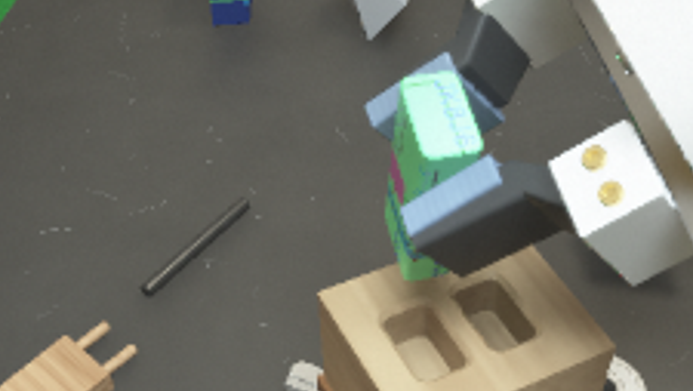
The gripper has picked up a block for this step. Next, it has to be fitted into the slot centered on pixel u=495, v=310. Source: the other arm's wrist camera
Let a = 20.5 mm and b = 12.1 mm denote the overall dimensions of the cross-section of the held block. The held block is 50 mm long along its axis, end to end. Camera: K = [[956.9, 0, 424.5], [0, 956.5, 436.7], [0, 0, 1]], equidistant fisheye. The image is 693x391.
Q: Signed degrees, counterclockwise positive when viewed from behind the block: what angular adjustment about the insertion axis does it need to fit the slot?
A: +12.7

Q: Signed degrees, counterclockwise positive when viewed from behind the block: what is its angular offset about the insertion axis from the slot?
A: -12.7

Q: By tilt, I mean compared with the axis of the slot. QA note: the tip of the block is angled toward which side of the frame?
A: Left

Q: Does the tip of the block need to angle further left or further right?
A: Further right

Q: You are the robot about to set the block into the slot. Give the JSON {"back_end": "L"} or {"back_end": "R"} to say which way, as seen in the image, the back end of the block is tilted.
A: {"back_end": "R"}

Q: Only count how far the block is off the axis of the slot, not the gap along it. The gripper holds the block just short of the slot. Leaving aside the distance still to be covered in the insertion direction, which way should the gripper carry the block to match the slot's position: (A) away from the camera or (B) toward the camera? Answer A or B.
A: B

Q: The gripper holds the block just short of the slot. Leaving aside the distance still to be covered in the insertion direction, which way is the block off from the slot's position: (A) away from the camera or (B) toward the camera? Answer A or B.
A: A

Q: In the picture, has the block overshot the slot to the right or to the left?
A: It has overshot to the left.

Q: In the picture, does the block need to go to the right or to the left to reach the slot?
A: It needs to go to the right.

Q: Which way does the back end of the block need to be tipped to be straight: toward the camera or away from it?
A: The back end needs to be tipped away from the camera.

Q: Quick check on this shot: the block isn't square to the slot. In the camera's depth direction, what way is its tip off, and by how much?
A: Away from the camera, 14.3°
